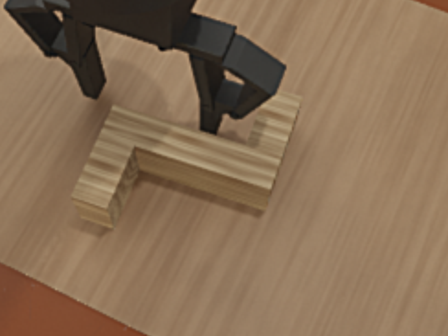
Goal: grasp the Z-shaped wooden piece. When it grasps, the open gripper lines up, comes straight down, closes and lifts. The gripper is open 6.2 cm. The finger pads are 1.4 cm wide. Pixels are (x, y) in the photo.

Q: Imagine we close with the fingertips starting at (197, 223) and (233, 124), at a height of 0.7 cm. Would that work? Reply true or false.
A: true
